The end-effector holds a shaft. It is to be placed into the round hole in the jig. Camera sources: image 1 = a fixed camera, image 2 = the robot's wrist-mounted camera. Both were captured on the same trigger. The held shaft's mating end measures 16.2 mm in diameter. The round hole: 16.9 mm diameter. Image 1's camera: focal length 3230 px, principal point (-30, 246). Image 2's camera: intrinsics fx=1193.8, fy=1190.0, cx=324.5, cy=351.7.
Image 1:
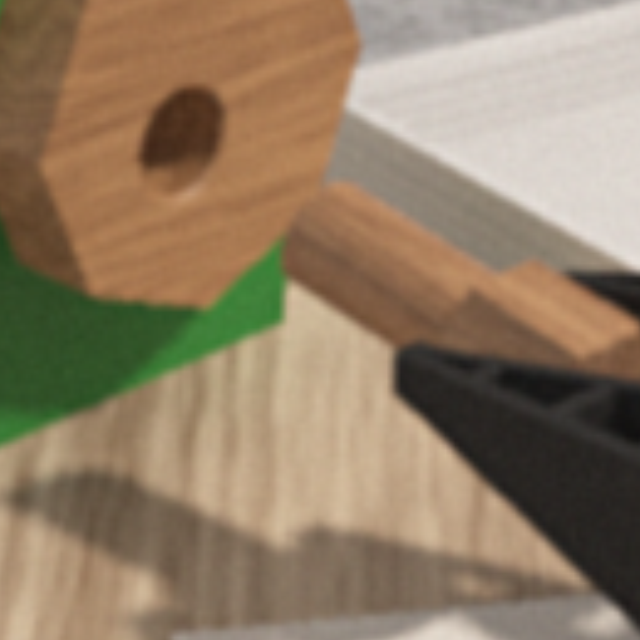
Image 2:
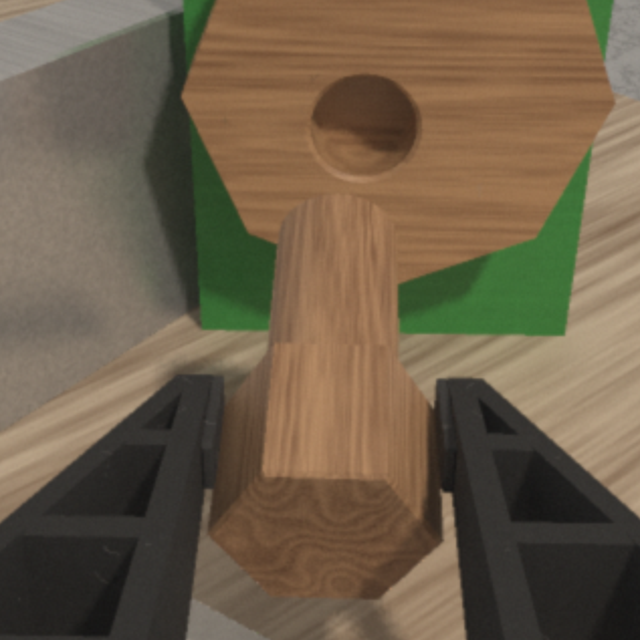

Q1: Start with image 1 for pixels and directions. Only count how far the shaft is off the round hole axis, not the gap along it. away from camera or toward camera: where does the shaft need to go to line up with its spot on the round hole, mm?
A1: away from camera, 1.7 mm
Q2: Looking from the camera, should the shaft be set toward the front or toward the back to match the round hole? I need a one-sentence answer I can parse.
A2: It should be set toward the back.
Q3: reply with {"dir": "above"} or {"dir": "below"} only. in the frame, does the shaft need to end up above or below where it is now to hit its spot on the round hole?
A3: {"dir": "above"}
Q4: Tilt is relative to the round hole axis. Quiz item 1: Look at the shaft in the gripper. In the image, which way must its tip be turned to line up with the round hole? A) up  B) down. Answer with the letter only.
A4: B
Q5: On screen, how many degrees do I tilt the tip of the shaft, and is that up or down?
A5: 9°, down
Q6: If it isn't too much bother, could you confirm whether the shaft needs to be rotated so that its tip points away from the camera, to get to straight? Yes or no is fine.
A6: Yes
